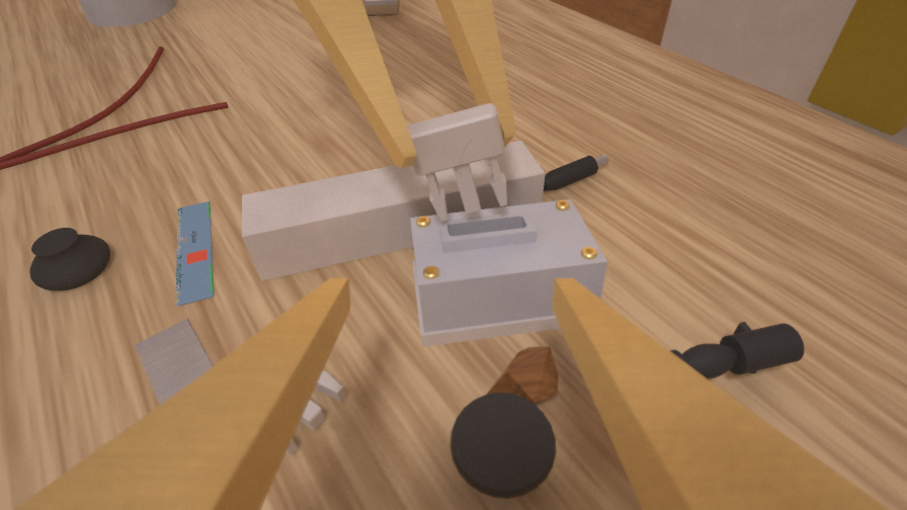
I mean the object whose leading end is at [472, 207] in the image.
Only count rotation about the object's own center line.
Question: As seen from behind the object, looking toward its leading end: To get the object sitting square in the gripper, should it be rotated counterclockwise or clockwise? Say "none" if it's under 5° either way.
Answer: counterclockwise
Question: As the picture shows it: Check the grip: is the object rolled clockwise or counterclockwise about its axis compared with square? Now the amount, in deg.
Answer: clockwise, 23°
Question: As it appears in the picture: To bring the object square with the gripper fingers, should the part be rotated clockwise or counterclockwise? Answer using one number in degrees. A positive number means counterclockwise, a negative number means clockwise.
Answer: 23
